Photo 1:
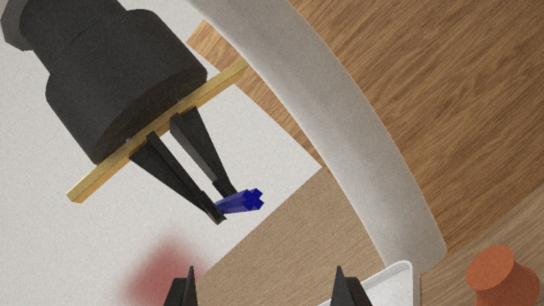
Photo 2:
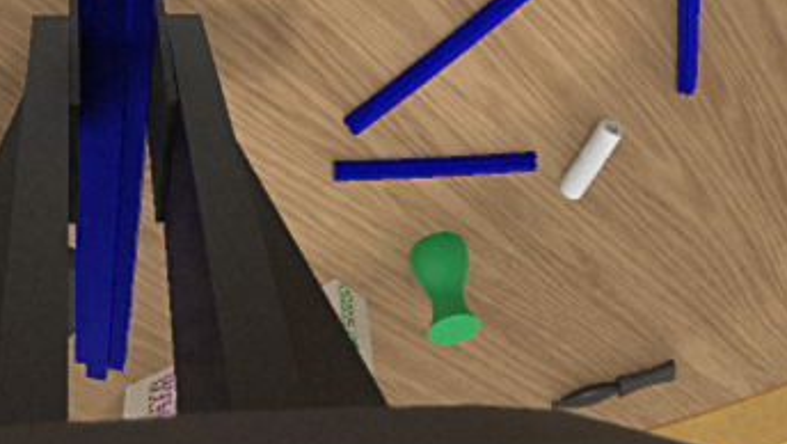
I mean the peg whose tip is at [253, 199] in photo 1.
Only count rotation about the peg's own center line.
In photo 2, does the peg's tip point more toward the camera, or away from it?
away
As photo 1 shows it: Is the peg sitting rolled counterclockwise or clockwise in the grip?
counterclockwise
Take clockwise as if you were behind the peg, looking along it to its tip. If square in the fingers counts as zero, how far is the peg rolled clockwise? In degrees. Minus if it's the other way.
13
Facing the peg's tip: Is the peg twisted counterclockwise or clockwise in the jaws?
counterclockwise
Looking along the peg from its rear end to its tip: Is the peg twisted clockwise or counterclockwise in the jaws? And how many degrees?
clockwise, 13 deg
